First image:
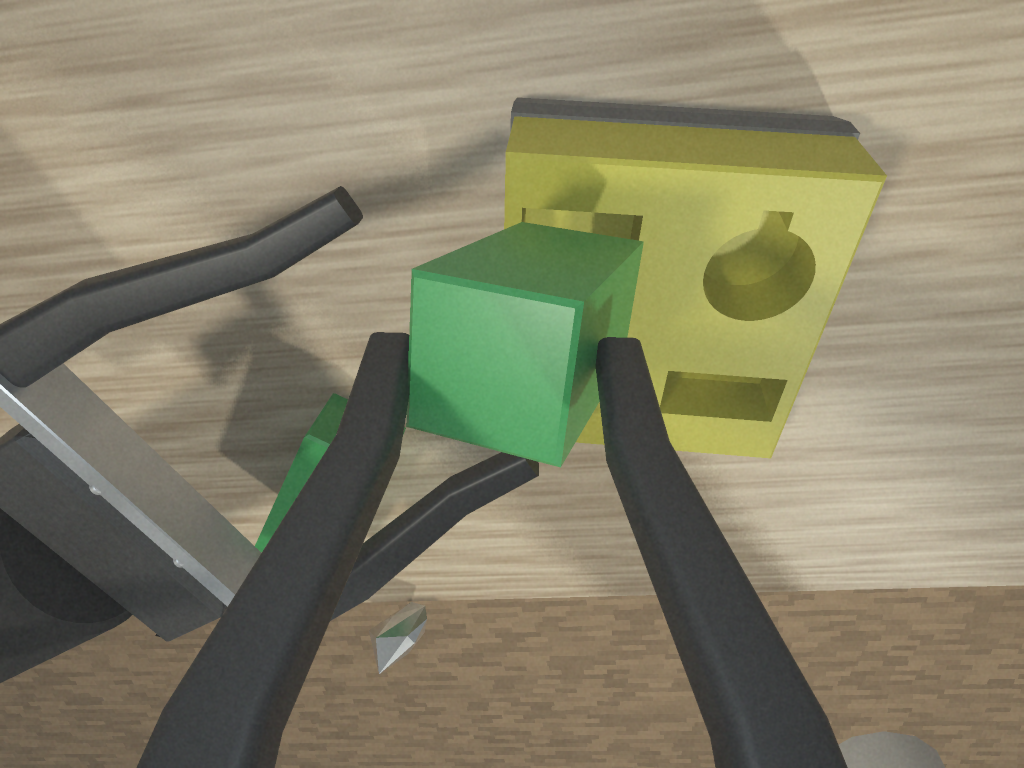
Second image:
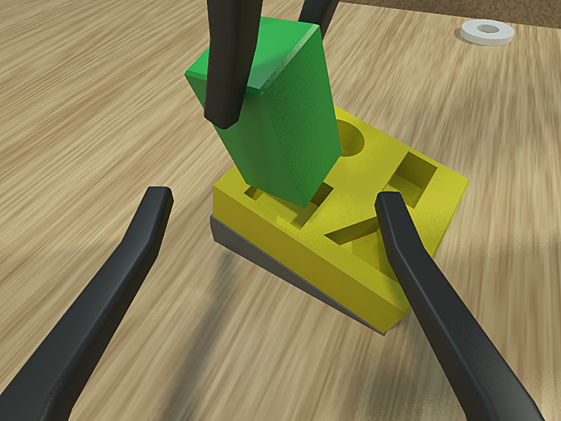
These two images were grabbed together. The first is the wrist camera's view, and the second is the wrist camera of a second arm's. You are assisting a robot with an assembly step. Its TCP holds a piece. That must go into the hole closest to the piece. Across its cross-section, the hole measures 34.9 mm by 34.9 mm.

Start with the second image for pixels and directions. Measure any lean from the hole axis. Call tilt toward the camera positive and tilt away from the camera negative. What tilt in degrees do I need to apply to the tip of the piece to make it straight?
+9°
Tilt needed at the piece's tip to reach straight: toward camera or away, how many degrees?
Toward, 9°
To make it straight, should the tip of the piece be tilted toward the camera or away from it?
The tip should be tilted 9° toward the camera.
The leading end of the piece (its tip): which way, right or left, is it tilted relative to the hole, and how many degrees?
Right, 22°
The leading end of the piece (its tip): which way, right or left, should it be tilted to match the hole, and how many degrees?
Left, 22°
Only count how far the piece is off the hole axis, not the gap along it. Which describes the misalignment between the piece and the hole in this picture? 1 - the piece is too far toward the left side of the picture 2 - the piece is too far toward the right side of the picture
1
